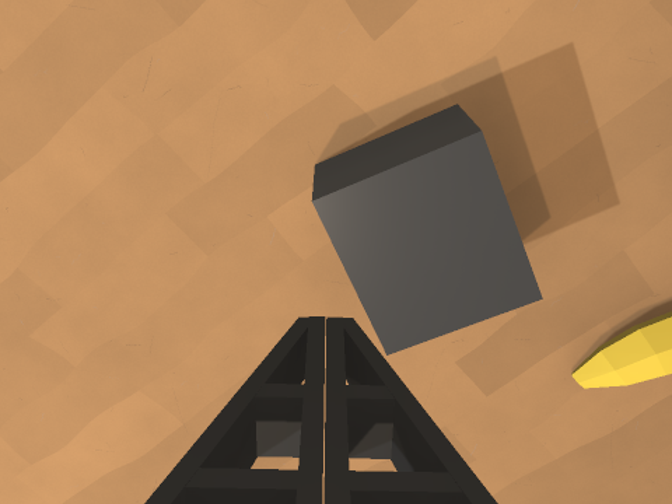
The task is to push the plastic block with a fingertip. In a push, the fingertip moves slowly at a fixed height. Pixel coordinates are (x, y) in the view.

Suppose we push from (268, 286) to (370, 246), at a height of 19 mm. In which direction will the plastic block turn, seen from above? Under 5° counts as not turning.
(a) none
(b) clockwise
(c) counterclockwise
a
